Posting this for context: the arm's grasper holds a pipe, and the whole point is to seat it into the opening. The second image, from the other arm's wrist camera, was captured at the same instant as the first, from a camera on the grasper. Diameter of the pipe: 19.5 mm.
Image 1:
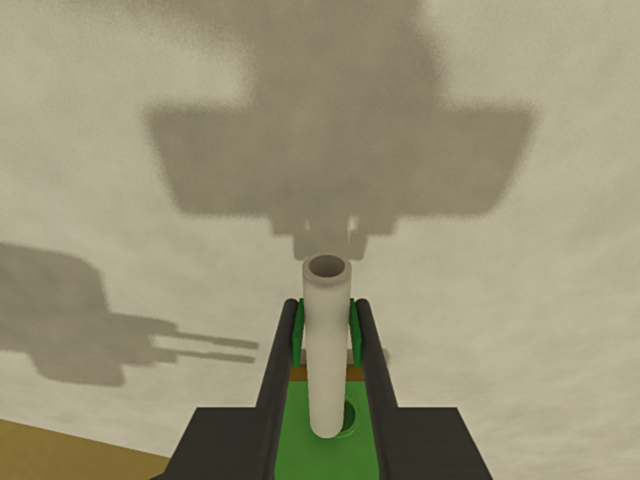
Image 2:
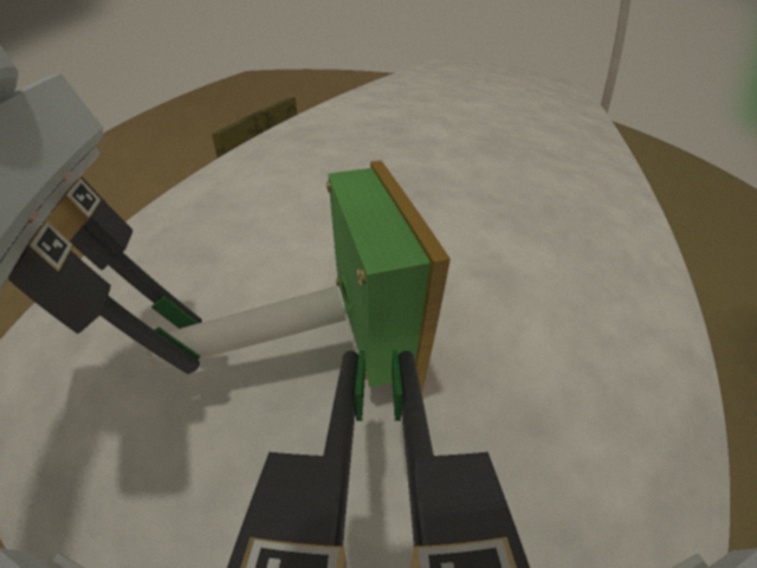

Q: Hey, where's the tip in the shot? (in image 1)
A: [326, 420]

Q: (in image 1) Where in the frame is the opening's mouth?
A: [338, 413]

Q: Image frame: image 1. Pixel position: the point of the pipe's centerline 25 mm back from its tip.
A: [326, 396]

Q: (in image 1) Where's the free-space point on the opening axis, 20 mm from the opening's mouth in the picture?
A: [339, 398]

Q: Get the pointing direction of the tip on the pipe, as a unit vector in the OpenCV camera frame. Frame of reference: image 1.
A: [0.00, 0.84, 0.55]

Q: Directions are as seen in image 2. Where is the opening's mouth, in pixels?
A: [345, 298]

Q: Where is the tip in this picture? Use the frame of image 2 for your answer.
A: [341, 303]

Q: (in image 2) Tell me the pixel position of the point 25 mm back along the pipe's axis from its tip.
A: [297, 315]

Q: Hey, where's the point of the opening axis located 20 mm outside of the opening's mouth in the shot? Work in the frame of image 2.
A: [311, 305]

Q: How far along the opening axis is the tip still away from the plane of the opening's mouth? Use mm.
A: 3.5 mm

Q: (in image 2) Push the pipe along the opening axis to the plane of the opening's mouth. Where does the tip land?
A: [347, 301]

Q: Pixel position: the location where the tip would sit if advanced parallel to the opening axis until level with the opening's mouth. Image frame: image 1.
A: [326, 422]

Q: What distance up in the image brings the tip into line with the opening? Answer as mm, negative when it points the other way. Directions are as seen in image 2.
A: +1.9

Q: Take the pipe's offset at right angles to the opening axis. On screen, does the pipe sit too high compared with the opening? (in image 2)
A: No

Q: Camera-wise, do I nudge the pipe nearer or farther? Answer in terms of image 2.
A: farther

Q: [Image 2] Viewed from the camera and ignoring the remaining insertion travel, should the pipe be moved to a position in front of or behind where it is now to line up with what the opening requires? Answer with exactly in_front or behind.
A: behind

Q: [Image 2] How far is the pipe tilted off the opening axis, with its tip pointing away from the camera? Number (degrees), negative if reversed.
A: -4

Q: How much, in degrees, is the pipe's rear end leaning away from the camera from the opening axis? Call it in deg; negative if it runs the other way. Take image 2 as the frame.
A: +4

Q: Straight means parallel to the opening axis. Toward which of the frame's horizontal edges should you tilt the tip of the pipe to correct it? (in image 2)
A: Toward the bottom edge

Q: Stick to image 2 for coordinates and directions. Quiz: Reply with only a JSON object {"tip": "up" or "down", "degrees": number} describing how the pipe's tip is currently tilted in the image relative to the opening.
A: {"tip": "up", "degrees": 4}
